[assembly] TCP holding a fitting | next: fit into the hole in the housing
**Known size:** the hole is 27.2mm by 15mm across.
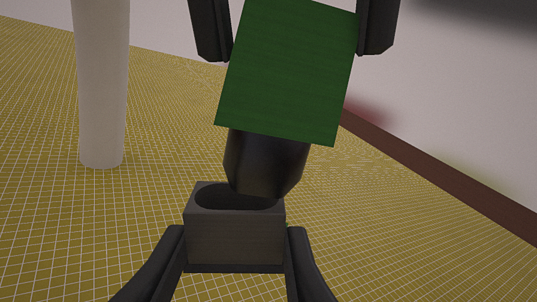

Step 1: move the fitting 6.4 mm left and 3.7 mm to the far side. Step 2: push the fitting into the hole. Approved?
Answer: No. Tilt the fitting's back end 11.2 degrees left and 4.6 degrees to the near side, pivoting on its tip. Roll it 4.6 degrees clockwise, as seen from its back end. Then make that move, and guide it straight in.

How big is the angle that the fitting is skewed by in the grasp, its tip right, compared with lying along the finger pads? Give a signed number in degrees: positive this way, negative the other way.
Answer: -15.2

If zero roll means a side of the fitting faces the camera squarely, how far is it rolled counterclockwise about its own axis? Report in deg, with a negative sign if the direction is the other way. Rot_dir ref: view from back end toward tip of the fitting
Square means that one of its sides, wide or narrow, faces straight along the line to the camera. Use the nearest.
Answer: 10.7

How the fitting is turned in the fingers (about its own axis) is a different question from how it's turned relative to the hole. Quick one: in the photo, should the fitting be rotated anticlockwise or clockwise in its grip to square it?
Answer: It should be rotated clockwise in its grip.

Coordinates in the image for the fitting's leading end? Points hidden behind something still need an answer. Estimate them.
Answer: [257, 189]

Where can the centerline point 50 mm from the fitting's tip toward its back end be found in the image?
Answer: [301, 10]

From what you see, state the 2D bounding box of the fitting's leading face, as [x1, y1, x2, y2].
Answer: [230, 180, 285, 198]

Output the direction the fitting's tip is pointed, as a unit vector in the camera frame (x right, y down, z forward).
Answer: [-0.22, 0.92, 0.32]

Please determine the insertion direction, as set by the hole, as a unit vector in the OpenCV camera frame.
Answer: [-0.04, 0.91, 0.41]

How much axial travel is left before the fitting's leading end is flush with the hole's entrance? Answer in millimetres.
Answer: 4.7 mm

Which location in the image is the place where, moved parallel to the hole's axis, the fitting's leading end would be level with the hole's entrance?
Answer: [257, 202]

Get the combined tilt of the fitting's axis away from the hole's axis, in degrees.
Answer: 12.1 degrees
